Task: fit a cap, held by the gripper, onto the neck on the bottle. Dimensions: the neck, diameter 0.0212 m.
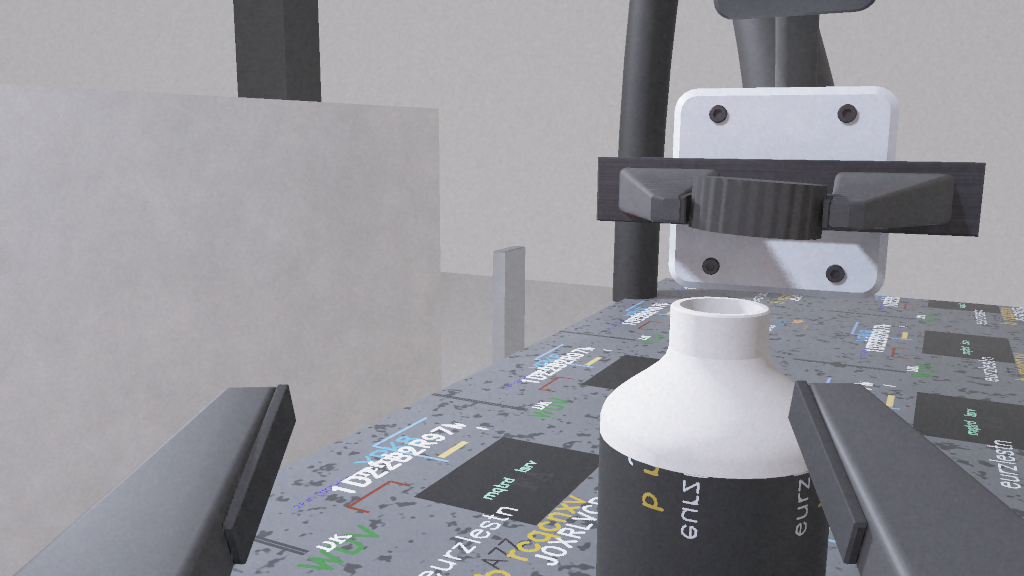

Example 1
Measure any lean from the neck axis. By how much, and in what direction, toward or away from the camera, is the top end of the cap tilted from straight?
2° away from the camera

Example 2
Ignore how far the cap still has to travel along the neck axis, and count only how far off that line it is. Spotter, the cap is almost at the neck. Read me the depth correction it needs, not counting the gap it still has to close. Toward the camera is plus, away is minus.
+4 mm

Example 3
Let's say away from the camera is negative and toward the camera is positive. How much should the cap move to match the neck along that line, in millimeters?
+4 mm

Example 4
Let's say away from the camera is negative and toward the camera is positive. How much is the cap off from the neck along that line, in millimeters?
-4 mm

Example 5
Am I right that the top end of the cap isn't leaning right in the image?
No

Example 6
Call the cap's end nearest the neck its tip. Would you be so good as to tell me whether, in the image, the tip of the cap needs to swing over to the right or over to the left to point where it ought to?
It needs to swing 3° over to the right.

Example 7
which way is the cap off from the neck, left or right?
right
